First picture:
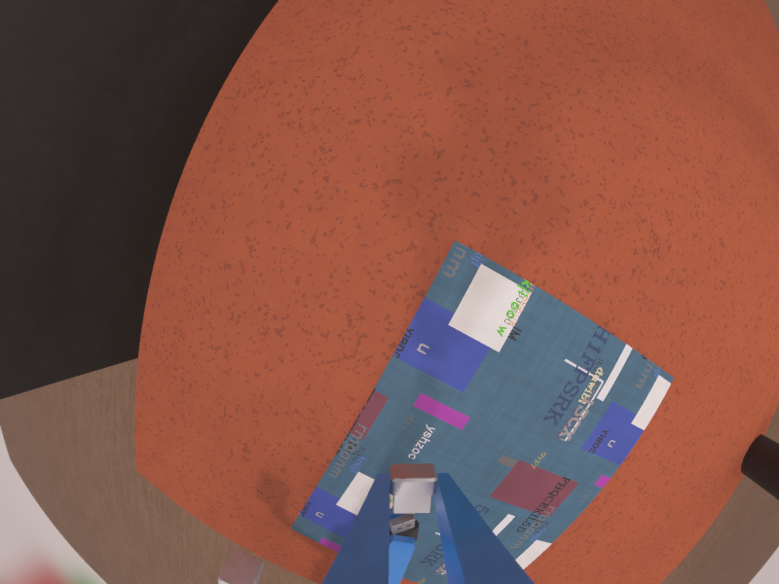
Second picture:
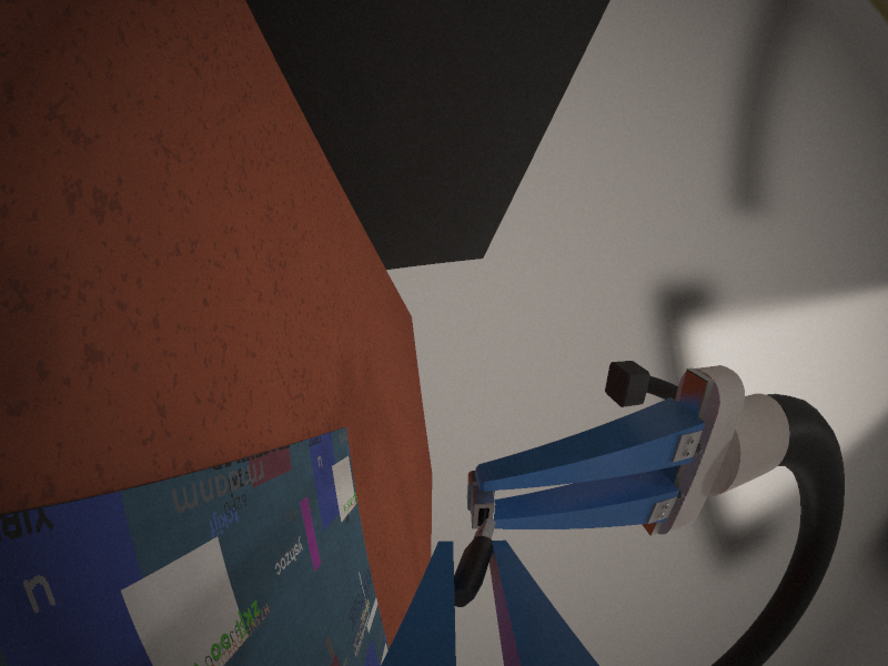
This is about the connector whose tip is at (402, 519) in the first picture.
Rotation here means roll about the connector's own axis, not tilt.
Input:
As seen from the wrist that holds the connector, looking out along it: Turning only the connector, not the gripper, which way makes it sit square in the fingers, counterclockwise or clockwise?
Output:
Counterclockwise

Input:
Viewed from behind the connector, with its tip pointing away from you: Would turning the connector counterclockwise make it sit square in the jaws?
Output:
Yes
